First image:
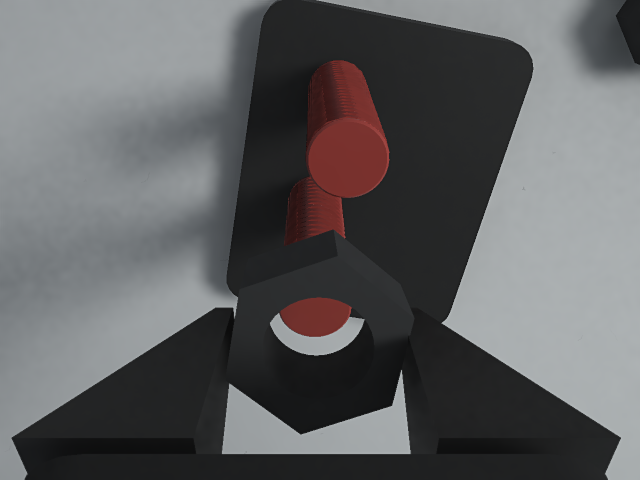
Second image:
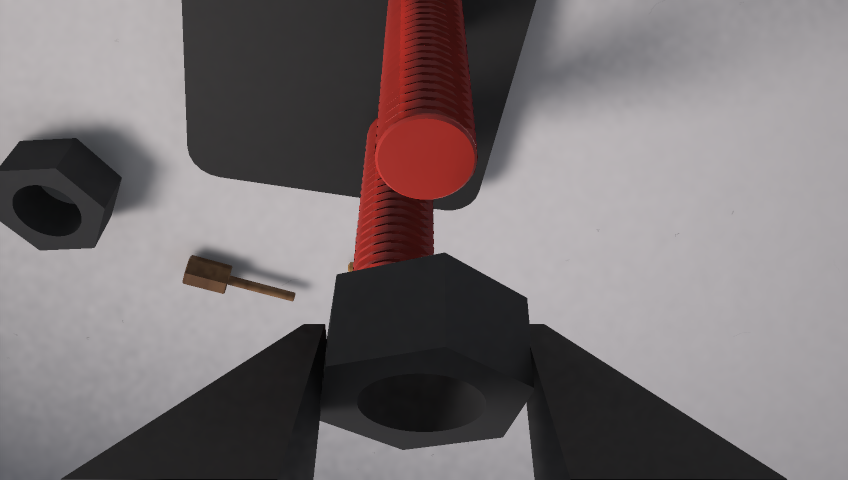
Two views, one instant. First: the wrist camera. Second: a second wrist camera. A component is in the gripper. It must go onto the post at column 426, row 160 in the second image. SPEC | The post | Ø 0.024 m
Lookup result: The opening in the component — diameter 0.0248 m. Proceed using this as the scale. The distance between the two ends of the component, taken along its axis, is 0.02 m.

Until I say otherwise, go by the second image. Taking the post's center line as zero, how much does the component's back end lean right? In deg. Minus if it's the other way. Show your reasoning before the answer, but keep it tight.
Leading end at [423, 315]
20 mm back along its center line: [421, 402]
If it were straight, that would be at [423, 393]
The difference has a component of 1.8 px left
At about 5.25 px/mm, that's 1.8 / 5.25 = 0.3 mm
Its back end leans asin(0.3 / 20) = 1° that way, so its leading end points right
=> -1
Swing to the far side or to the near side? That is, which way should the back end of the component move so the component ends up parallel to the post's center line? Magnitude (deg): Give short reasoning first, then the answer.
Leading end at [423, 315]
20 mm back along its center line: [421, 402]
If it were straight, that would be at [423, 393]
The difference has a component of 11.0 px to the far side
At about 3.2 px/mm, that's 11.0 / 3.2 = 3.4 mm
Its back end leans asin(3.4 / 20) = 10° that way, so its leading end points to the near side
=> Near side, 10 degrees
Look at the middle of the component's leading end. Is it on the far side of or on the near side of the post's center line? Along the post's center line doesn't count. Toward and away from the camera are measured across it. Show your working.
The second image: leading end at [423, 315], post at [426, 160]
The first image: leading end at [316, 311], post at [314, 308]
Let g be the gap along the axis, d the offset away from the second image's camera, and s the offset to the right in the second image
s ≈ -0.6 mm
In the second image it looks 32.3 mm out along the axis: 0.57 g + 0.82 d = 32.3
In the first image it looks 0.8 mm out along the axis: 0.56 g - 0.83 d + 0.01 s = 0.8
Solving: g = 29.5 mm, d = 18.9 mm
=> Far side
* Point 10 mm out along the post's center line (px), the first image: [314, 327]
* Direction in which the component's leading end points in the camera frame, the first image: [-0.02, -0.29, 0.96]
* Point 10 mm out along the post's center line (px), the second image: [426, 187]
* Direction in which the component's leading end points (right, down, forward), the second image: [0.02, -0.78, 0.63]
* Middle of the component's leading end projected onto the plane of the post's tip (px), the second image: [423, 225]
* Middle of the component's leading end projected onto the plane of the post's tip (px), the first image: [316, 255]
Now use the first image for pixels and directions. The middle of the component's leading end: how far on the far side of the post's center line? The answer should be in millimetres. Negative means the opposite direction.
-18.8
